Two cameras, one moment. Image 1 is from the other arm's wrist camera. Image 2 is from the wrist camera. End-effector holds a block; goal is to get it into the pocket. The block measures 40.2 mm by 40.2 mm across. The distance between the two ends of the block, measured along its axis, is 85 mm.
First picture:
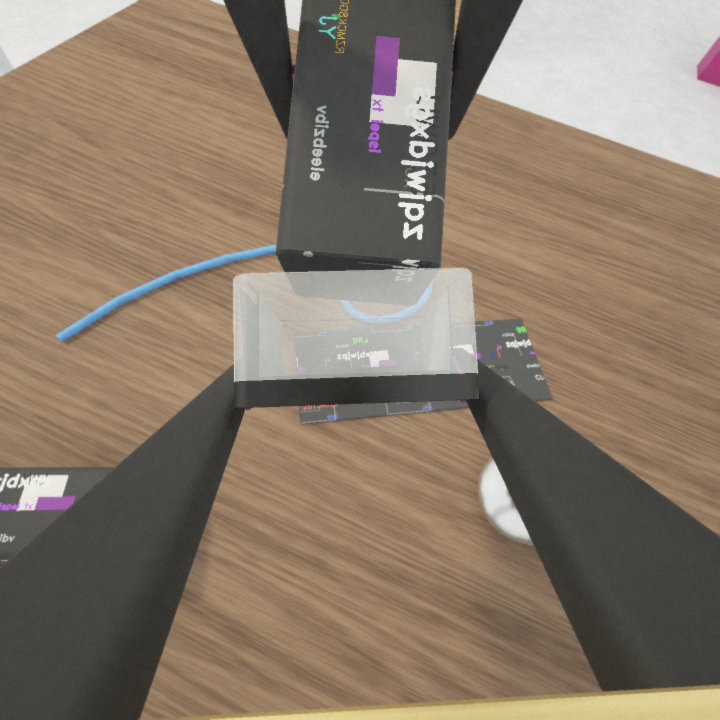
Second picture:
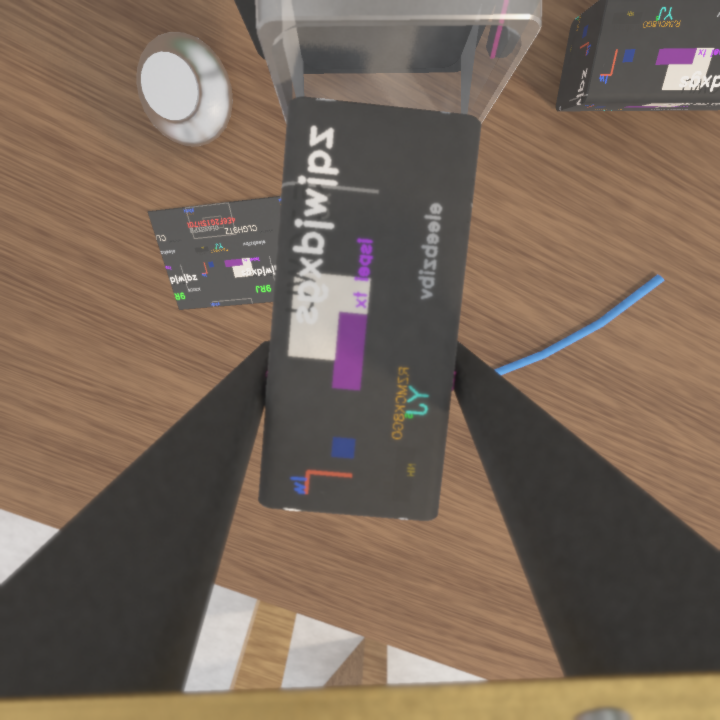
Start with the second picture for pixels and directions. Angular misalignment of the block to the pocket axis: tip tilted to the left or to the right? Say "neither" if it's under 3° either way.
Right

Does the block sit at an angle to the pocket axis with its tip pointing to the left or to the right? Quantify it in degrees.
7° right

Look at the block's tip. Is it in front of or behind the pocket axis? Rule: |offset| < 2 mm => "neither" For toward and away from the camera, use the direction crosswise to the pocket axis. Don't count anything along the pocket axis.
Behind

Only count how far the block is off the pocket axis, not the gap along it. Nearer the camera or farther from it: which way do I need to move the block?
Nearer the camera.

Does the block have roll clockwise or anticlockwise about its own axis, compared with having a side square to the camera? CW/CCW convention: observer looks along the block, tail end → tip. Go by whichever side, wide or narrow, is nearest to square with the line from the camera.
Clockwise

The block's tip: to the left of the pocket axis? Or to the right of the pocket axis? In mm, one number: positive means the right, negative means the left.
-2

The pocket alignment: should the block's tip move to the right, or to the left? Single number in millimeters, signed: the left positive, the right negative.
-2

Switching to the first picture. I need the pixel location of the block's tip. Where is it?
(356, 283)

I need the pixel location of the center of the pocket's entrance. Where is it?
(352, 301)

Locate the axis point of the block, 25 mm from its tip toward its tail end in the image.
(363, 200)

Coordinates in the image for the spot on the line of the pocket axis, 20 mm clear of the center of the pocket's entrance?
(349, 227)

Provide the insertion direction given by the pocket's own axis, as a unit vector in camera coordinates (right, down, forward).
[0.04, 0.99, -0.10]

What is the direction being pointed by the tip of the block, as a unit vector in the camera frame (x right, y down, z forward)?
[-0.08, 0.99, -0.11]

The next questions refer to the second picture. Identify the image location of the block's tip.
(379, 149)

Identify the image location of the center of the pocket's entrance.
(388, 102)

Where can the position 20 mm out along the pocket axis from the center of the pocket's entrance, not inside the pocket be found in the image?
(389, 193)

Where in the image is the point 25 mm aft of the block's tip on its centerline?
(370, 251)

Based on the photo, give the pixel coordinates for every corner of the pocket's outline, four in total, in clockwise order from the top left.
(278, 35), (518, 33), (456, 144), (306, 146)

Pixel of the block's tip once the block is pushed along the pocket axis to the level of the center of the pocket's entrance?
(379, 120)

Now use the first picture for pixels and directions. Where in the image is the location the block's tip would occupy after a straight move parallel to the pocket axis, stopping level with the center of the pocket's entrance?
(357, 307)
